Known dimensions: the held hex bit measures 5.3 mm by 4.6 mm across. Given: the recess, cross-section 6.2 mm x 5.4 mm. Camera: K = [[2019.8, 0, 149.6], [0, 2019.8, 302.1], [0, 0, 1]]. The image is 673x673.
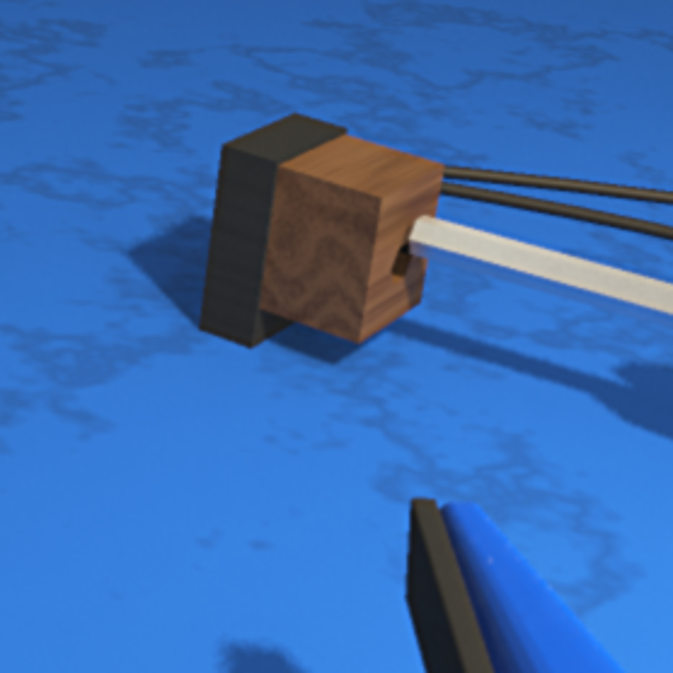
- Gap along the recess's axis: 1.0 mm
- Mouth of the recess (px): (401, 262)
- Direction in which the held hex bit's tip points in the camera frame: [-0.88, -0.28, 0.40]
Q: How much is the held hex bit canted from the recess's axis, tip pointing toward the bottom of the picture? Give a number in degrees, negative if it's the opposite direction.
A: 2
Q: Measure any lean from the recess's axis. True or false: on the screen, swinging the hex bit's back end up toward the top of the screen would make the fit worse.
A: True
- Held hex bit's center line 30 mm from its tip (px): (641, 298)
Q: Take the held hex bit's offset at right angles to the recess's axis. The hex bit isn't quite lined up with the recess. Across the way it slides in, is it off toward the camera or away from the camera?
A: toward
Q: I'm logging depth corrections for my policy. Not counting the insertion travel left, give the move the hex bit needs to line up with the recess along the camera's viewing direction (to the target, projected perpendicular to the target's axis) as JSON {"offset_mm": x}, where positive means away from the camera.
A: {"offset_mm": 1.6}
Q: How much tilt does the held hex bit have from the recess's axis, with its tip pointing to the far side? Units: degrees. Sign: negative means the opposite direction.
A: -5
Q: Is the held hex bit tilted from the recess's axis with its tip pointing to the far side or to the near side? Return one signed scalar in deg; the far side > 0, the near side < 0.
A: -5
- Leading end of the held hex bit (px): (414, 233)
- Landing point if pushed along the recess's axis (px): (407, 231)
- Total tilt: 5°
